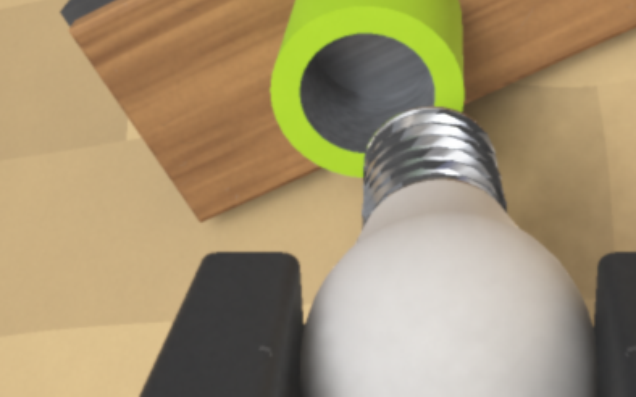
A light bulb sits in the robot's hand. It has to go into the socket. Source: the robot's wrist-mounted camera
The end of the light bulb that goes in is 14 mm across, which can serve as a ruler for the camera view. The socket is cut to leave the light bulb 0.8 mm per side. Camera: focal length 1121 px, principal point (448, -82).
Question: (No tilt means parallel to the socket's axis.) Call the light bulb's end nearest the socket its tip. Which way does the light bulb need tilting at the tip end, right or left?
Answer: Right
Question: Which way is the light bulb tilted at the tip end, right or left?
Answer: Left
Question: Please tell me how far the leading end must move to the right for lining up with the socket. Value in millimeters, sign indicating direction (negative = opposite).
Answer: -7.3
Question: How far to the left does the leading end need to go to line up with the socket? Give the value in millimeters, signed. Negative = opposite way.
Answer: +7.3
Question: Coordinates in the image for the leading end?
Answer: (429, 161)
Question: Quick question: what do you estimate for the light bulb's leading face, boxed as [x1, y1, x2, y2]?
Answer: [364, 104, 494, 216]
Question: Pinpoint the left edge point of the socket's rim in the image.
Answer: (299, 89)
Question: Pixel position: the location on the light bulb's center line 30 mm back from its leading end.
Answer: (449, 372)
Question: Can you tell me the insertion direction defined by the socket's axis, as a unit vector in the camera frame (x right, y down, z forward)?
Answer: [0.00, -0.34, 0.94]
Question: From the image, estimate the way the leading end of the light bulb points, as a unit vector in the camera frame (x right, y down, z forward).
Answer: [-0.07, -0.34, 0.94]
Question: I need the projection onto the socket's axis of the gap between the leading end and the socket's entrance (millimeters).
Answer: 14.0 mm
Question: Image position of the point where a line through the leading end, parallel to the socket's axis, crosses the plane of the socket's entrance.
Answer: (431, 95)
